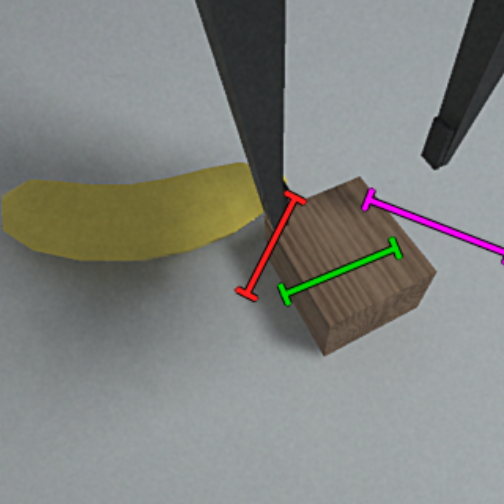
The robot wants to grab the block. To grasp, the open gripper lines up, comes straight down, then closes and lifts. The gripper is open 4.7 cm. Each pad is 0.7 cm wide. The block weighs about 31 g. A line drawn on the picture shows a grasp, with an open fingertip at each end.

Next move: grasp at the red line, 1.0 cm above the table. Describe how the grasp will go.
It slips out as the fingers close.
